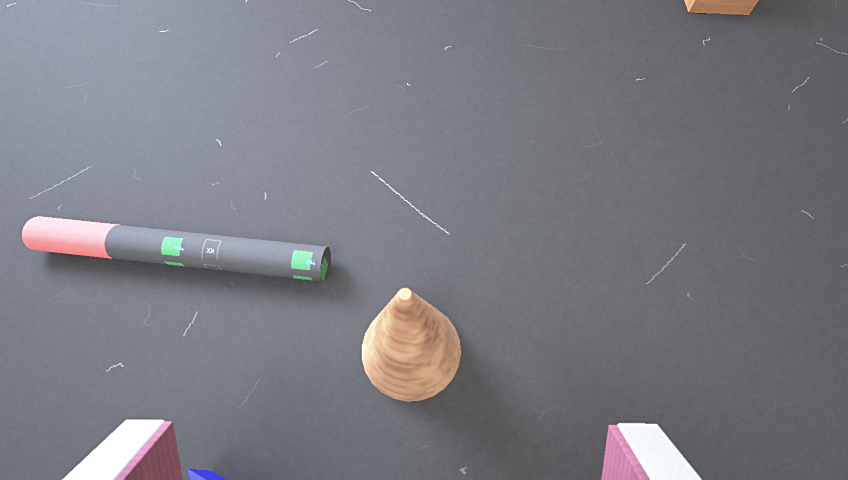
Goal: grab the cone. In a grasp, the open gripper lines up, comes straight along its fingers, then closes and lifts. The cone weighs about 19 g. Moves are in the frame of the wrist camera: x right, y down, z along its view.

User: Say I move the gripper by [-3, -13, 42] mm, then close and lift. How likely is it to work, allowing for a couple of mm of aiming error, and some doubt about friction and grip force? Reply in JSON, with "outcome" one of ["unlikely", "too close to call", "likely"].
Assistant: {"outcome": "unlikely"}
